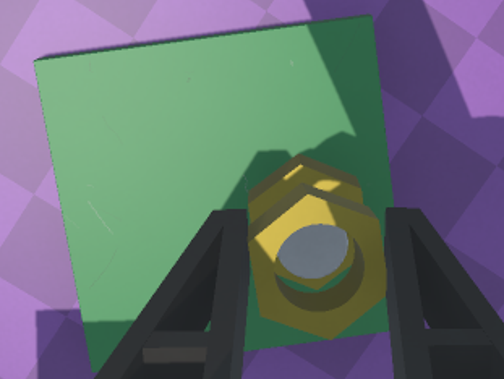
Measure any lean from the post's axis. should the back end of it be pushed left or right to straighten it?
left
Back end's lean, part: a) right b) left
a
